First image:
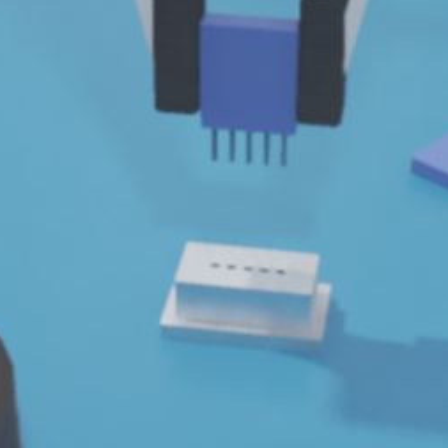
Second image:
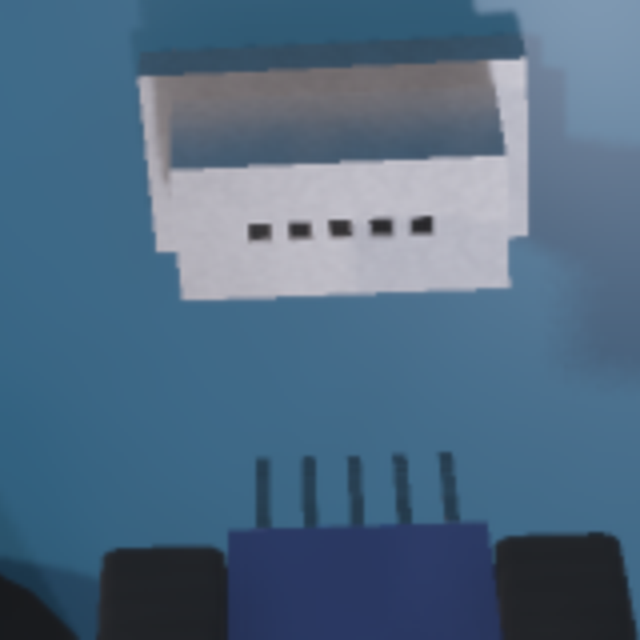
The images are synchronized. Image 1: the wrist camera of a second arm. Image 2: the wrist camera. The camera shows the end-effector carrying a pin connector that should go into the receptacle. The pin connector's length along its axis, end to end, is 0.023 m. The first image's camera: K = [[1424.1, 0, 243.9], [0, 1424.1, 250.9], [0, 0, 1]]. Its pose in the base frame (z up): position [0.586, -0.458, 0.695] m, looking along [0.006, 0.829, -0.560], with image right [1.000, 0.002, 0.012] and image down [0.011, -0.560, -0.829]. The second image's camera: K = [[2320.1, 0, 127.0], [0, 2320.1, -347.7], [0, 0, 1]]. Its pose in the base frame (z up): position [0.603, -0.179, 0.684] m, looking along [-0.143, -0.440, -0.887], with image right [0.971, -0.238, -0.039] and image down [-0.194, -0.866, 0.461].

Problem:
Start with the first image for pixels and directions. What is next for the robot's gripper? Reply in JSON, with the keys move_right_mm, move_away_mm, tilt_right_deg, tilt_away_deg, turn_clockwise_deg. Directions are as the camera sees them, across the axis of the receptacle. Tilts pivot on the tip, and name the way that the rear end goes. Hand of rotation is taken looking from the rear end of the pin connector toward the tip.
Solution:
{"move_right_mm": 0.1, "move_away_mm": 0.1, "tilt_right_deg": 0, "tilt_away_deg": 0, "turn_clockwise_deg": 0}

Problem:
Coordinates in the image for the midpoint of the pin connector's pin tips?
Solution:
[249, 162]

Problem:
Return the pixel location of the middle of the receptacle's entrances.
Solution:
[248, 267]

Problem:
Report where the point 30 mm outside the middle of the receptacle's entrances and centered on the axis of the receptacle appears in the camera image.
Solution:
[250, 94]

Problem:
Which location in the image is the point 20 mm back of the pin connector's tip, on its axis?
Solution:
[250, 37]

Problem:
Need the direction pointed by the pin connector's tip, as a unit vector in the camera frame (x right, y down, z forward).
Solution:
[-0.01, 0.83, 0.56]

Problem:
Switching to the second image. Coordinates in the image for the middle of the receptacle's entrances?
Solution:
[341, 229]

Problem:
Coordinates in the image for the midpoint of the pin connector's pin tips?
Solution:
[354, 460]

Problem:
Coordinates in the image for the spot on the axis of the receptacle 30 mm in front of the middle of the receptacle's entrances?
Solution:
[365, 627]

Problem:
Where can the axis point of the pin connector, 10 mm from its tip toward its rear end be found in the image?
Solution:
[362, 608]

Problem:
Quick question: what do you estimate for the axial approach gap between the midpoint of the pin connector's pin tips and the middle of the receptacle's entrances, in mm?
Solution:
18.8 mm

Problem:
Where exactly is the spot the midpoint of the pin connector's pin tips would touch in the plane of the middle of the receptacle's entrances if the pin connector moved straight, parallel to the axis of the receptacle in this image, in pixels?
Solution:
[339, 230]

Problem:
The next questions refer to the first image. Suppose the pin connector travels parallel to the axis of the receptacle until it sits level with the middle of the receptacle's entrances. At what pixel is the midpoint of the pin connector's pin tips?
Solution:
[247, 267]

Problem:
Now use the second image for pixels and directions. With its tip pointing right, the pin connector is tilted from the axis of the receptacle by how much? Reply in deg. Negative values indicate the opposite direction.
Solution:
0
